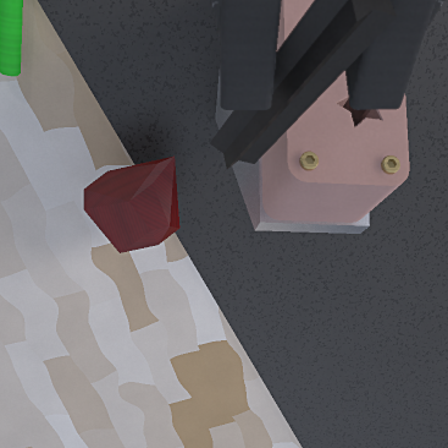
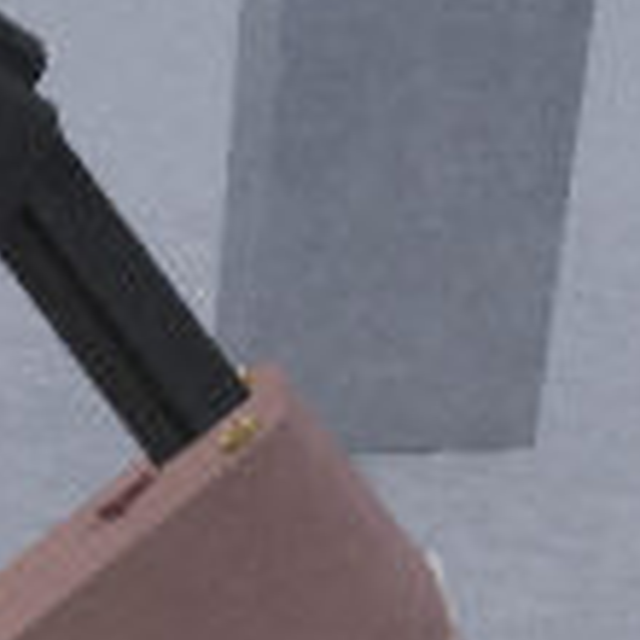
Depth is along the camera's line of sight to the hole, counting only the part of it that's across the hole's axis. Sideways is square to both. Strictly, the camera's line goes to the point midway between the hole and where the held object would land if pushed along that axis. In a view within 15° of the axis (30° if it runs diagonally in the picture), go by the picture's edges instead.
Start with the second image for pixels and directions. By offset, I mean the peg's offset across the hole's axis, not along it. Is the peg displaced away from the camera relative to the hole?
No

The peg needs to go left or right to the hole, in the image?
Left

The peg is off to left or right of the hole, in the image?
Right

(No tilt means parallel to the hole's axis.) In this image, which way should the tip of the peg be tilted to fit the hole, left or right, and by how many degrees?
Right, 2 degrees

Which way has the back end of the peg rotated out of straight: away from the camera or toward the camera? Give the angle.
Away from the camera, 10°
